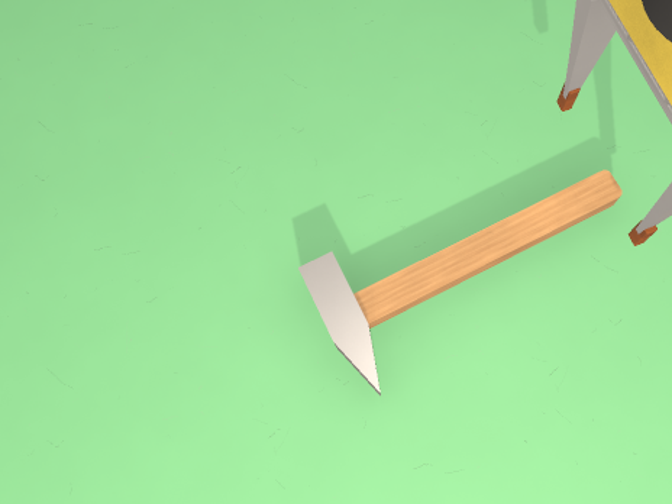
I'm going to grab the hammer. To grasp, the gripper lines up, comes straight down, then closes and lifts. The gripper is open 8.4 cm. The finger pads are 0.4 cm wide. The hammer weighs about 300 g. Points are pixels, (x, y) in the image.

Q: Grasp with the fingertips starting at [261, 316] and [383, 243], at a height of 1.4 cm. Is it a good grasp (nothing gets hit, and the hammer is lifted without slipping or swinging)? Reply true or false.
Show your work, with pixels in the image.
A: Way in: clear.
The fingers overlap it by 0.8 cm from their tips.
Width at the pads: 2.2 cm
Once gripped, the pads press on it about 5° from head-on.
Weight: about 300 g
Center of mass: [360, 306], 2.7 cm horizontally from the middle of where it's gripped
The pads can hold that.
Answer: true
